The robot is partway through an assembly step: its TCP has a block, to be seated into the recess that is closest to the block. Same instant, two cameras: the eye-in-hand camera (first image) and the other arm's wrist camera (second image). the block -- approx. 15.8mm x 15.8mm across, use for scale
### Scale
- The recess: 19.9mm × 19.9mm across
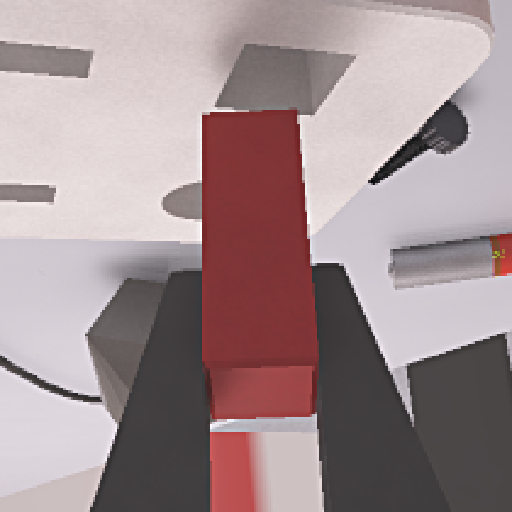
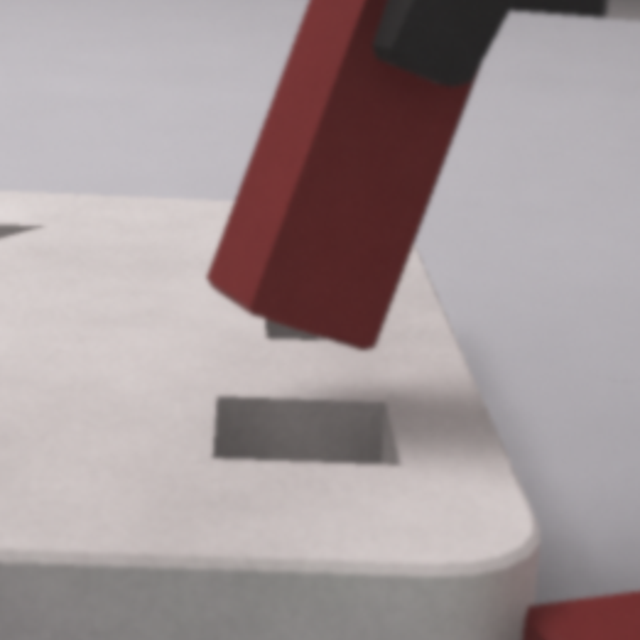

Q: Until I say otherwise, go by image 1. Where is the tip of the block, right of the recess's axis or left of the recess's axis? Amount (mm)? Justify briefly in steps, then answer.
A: Tip at [251, 143], recess at [282, 82]
Gap along the axis ≈ 10.9 mm
Pushed straight in, it lands at [245, 86]
Its miss has a component of 37.2 px left
Scale that way ≈ 5.68 px/mm
Offset = 37.2 / 5.68 = 6.5 mm
Answer: Left, 6.5 mm

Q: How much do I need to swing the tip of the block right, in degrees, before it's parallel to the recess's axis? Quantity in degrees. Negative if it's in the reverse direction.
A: -2

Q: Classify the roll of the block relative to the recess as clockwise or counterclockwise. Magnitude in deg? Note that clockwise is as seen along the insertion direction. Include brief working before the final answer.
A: Across its tip, its midline runs from [210, 145] to [292, 141]
Matched to the recess, that would run from [212, 135] to [290, 151]
So it's rolled about 18° counterclockwise
Answer: Counterclockwise, 18°

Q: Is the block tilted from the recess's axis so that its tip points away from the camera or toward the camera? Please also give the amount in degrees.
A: Away, 20°
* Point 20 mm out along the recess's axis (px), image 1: [294, 188]
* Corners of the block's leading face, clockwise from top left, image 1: [207, 113], [292, 109], [291, 171], [213, 175]
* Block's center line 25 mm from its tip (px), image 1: [256, 254]
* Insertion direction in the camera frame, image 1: [-0.10, -0.98, 0.20]
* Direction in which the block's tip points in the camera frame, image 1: [-0.03, -0.85, 0.52]
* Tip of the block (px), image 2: [285, 319]
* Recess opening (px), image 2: [303, 428]
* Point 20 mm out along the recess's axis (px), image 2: [313, 255]
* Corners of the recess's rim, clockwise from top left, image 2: [216, 395], [385, 402], [401, 465], [212, 458]
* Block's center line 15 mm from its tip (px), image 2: [331, 195]
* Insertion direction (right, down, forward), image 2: [-0.05, 0.98, 0.21]
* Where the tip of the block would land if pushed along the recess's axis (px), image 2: [281, 409]
